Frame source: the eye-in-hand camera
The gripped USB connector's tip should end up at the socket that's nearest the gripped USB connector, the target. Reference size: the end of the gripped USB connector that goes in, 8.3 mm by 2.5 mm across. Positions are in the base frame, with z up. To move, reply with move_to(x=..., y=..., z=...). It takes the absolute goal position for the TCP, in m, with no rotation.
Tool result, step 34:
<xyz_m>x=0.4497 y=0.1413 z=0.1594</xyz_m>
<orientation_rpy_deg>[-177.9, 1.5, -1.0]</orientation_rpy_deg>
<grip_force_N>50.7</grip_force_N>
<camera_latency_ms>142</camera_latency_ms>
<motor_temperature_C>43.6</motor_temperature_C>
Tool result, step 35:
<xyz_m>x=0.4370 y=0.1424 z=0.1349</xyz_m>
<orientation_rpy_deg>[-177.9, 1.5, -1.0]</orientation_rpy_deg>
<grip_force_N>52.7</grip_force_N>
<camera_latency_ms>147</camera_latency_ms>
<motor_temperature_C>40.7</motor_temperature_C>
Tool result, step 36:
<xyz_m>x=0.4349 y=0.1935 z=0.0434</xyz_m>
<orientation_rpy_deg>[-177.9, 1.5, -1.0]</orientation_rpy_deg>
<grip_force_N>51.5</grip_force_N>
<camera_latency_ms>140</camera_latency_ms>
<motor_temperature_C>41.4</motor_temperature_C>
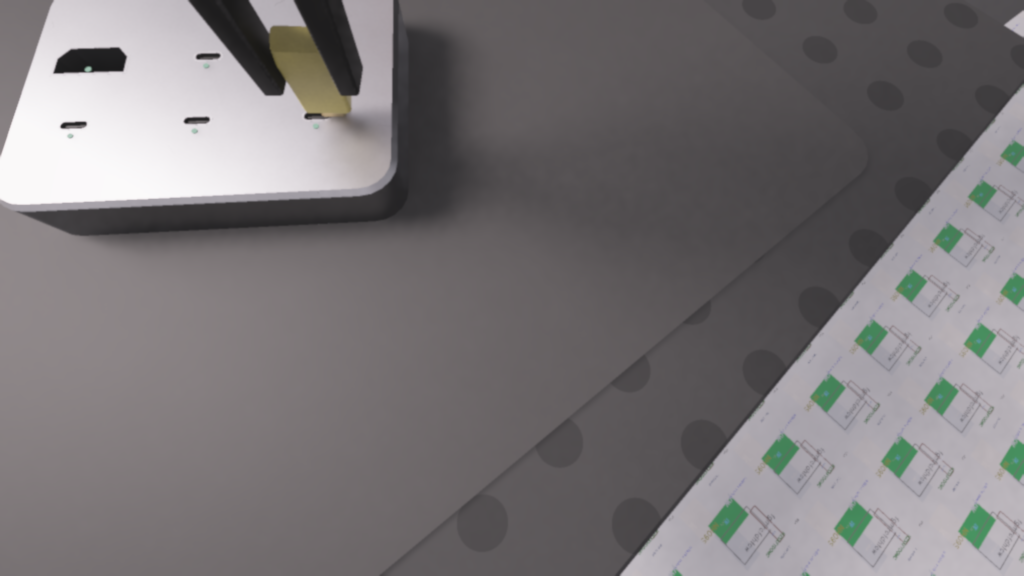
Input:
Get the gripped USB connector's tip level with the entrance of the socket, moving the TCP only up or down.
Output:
move_to(x=0.4349, y=0.1935, z=0.0428)

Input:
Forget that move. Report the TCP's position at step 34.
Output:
x=0.4497 y=0.1413 z=0.1594

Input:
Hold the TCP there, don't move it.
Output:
move_to(x=0.4349, y=0.1935, z=0.0434)

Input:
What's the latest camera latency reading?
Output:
140 ms
